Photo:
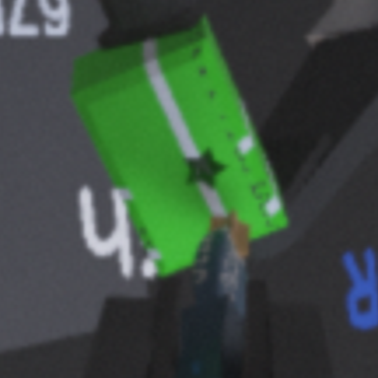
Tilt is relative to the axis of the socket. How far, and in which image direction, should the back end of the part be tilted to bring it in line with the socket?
8° to the right

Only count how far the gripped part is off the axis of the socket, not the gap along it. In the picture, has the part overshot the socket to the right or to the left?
It has overshot to the right.

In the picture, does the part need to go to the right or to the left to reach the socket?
It needs to go to the left.

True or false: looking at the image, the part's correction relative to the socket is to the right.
False

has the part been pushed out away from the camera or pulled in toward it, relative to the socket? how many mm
pushed out away from the camera, 6.4 mm

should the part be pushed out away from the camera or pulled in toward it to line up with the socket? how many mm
pulled in toward the camera, 6.4 mm
